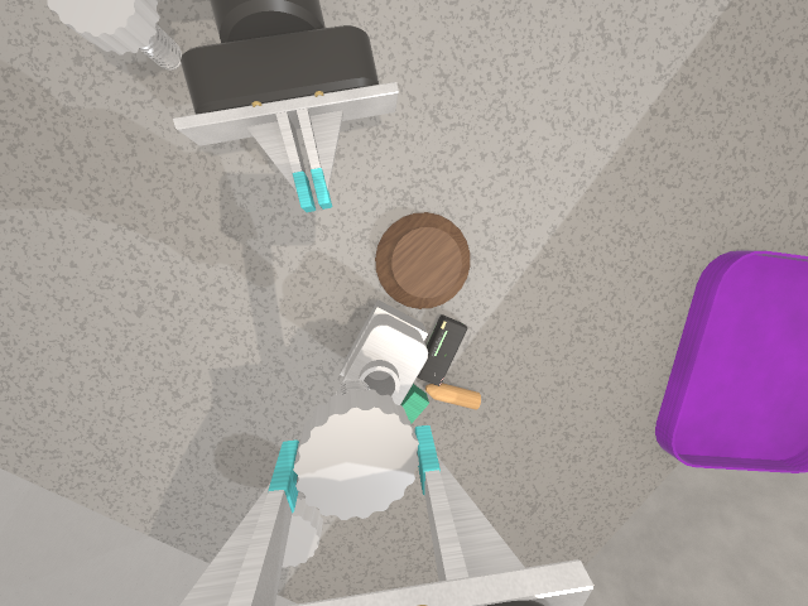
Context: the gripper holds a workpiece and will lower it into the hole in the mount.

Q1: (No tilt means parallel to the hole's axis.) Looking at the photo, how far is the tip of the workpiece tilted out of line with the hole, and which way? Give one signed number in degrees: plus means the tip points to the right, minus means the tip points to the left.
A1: -8°
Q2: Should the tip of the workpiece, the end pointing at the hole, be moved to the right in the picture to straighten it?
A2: Yes
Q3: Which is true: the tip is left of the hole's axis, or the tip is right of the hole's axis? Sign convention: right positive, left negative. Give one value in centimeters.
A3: -1.45
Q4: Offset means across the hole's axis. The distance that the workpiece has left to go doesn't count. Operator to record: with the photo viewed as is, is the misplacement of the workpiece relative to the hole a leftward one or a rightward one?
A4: Leftward
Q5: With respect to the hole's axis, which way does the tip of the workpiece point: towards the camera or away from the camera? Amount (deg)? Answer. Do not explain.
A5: 2° away
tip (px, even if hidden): [353, 394]
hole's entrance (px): [378, 386]
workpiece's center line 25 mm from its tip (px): [355, 418]
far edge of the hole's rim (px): [377, 401]
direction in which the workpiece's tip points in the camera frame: [-0.21, -0.16, 0.96]
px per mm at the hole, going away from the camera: 1.5
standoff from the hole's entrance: 1.29 cm
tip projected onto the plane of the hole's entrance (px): [355, 383]
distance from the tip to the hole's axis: 1.45 cm
